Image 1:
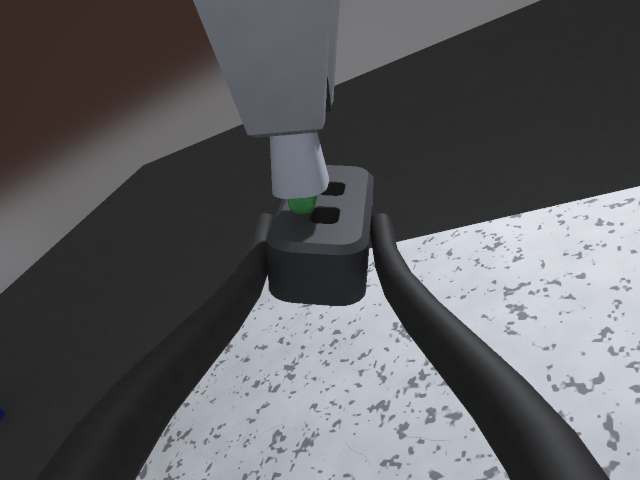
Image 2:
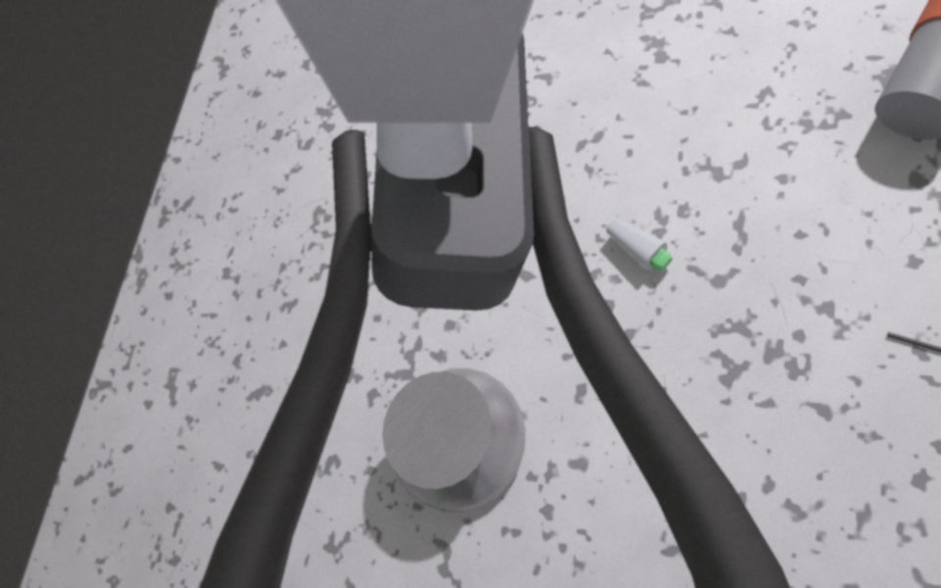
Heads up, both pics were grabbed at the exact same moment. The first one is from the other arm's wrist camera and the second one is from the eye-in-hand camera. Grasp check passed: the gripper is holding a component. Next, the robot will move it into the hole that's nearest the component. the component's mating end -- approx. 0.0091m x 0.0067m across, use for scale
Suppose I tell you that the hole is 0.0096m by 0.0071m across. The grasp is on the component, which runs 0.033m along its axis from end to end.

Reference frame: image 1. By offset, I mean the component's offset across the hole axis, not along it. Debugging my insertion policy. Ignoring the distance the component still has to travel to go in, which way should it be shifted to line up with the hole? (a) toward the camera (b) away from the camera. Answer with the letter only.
a
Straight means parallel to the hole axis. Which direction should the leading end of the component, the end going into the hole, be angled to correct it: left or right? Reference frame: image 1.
left
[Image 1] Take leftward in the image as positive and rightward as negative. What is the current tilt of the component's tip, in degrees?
-7°
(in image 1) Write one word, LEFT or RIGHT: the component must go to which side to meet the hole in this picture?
RIGHT
